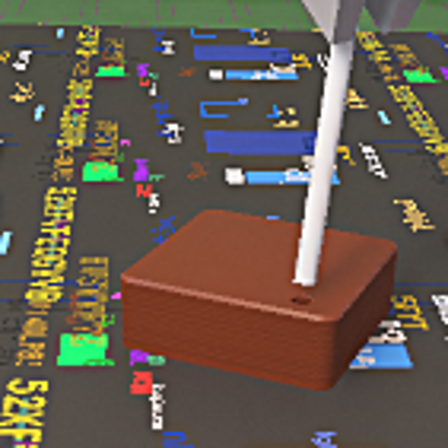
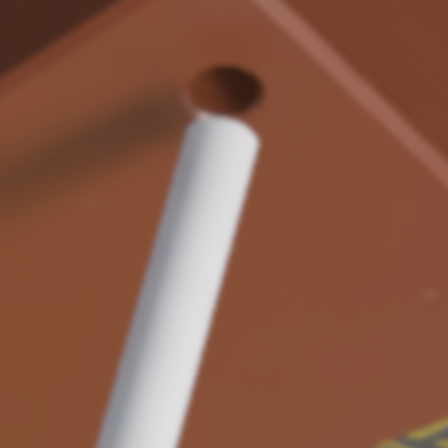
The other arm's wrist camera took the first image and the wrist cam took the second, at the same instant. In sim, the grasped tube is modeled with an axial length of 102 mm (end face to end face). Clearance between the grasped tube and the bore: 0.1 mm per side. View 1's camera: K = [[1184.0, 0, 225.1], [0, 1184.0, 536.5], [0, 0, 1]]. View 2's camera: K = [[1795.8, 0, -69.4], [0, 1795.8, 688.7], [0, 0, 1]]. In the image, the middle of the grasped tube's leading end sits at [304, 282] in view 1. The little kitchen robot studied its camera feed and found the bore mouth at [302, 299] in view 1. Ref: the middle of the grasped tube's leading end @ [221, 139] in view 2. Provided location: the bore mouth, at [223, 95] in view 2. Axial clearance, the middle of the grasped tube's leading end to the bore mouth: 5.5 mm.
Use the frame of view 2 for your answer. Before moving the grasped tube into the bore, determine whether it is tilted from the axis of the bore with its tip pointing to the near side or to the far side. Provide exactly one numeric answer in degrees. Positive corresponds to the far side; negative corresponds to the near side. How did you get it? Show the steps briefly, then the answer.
If it were straight, the grasped tube would be seen about 48° from end-on
It's seen about 58° from end-on
Its rear end leans 58 - 48 = 10° to the far side, so its tip points to the near side
Answer: -10
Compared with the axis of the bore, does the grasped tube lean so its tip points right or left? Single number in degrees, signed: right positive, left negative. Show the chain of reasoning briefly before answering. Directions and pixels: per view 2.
Tip at [221, 139]
20 mm back along its center line: [163, 347]
If it were straight, that would be at [213, 332]
The difference has a component of 49.2 px left
At about 12.38 px/mm, that's 49.2 / 12.38 = 4.0 mm
Its rear end leans asin(4.0 / 20) = 12° that way, so its tip points right
Answer: +12
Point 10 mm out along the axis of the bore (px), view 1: [304, 266]
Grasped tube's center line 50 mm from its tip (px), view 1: [334, 97]
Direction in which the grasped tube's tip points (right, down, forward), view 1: [-0.14, 0.92, 0.37]
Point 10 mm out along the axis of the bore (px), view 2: [219, 186]
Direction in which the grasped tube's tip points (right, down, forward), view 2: [0.28, -0.93, 0.23]
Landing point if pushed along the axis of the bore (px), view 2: [223, 89]
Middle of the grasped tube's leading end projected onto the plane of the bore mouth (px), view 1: [303, 300]
